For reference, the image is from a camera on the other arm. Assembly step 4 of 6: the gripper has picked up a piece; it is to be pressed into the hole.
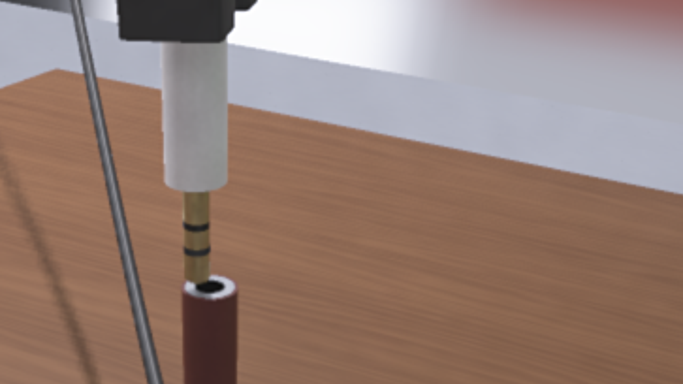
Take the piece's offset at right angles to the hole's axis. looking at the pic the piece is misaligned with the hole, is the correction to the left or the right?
to the right

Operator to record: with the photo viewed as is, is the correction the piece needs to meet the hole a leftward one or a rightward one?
Rightward

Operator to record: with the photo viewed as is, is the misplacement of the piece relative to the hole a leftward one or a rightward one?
Leftward
